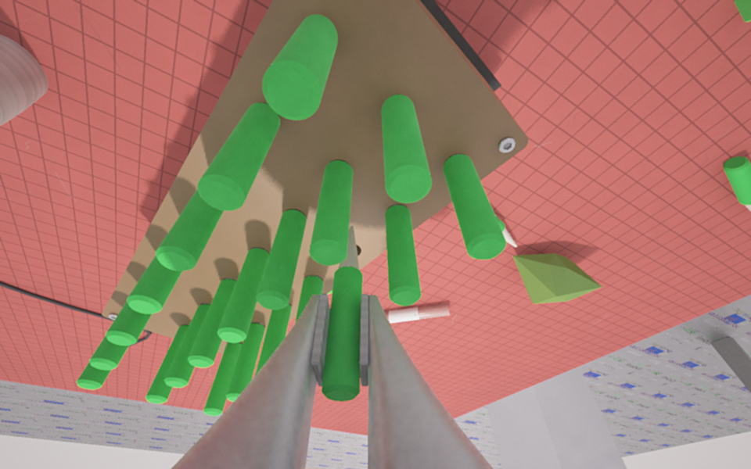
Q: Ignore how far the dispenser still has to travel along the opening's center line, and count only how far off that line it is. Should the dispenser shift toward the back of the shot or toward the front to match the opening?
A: Toward the back
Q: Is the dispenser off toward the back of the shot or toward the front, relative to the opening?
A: Toward the front
